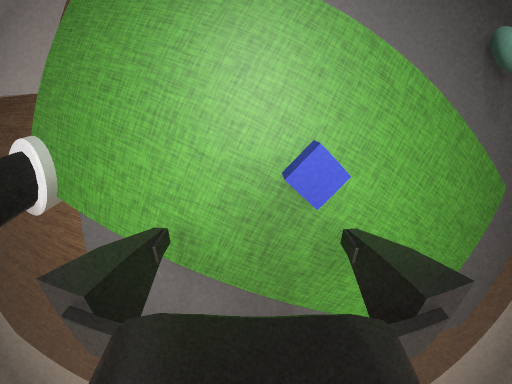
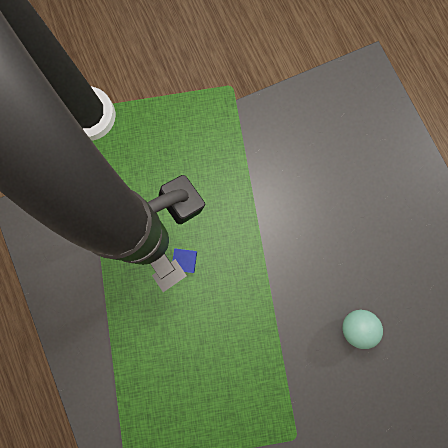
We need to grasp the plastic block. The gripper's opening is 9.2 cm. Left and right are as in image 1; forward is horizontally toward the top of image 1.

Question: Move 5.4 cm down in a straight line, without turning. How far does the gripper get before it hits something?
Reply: About 4.8 cm
